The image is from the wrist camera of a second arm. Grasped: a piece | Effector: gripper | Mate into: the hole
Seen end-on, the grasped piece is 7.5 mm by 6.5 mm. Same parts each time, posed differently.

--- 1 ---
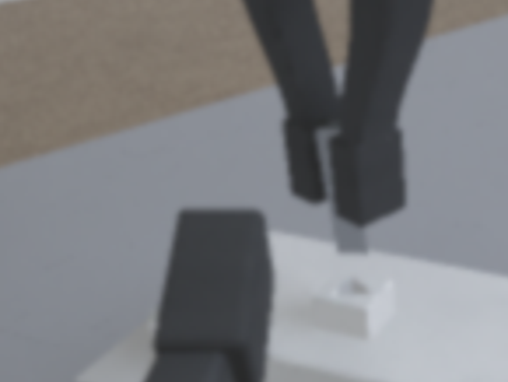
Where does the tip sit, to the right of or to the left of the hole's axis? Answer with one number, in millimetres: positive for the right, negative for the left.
1.8
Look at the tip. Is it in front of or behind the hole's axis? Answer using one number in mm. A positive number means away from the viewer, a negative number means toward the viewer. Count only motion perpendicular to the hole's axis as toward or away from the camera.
-0.4
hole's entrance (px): (352,287)

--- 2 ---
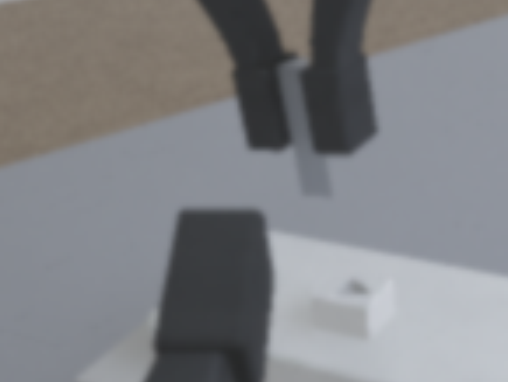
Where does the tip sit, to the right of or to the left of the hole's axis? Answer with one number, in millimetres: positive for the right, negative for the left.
-4.6
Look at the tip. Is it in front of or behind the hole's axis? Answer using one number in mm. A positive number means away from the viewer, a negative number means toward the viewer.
4.6
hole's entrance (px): (352,287)

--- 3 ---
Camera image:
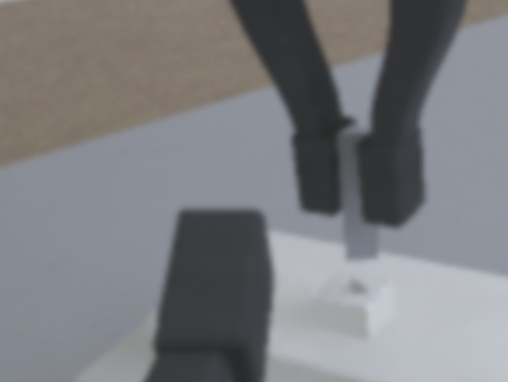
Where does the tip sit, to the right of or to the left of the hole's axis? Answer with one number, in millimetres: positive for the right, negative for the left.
3.0
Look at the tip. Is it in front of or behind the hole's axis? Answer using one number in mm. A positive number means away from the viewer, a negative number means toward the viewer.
-2.0
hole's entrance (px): (352,287)

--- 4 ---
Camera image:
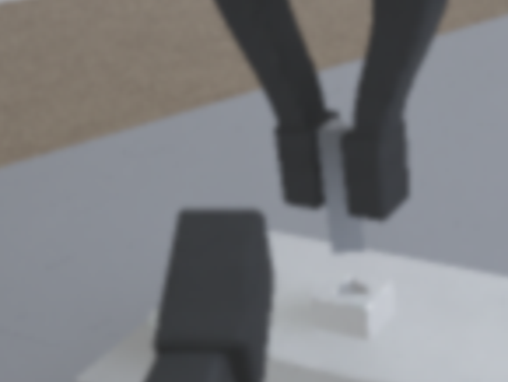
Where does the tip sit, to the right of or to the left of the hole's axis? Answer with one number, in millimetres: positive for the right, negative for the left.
0.0
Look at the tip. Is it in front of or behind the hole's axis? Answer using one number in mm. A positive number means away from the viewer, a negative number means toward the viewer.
0.0
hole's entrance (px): (352,287)

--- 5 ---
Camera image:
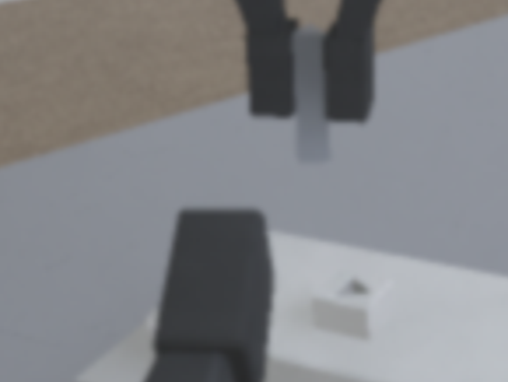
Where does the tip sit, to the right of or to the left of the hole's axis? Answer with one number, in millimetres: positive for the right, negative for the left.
-5.6
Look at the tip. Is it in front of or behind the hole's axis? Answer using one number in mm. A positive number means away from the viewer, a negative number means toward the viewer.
12.2
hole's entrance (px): (352,287)

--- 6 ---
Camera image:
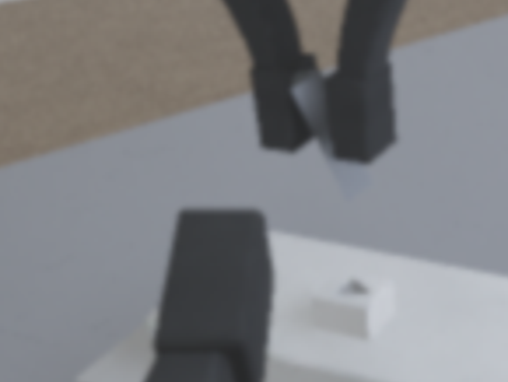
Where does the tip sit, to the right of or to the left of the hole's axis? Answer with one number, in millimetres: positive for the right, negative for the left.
2.9
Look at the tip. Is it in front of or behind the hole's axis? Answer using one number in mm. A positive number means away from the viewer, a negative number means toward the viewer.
4.6
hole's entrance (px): (352,287)

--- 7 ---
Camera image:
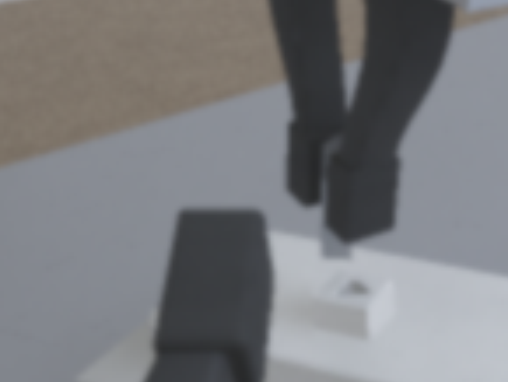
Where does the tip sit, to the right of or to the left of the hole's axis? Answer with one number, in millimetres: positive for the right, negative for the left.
-2.8
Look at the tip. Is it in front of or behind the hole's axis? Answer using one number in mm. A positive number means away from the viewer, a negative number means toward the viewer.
6.5
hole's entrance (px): (352,287)

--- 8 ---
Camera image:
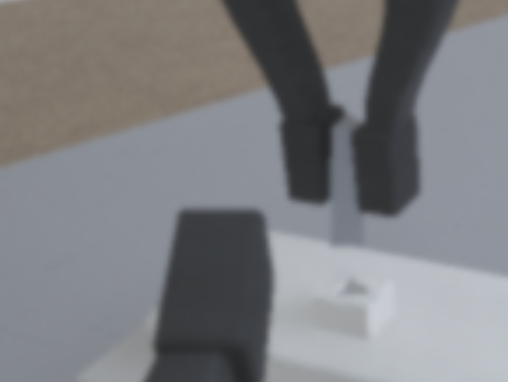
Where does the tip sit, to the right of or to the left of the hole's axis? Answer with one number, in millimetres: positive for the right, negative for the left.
-0.2
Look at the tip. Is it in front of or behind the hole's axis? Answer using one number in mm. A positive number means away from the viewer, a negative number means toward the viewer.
-0.3
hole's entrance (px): (352,287)
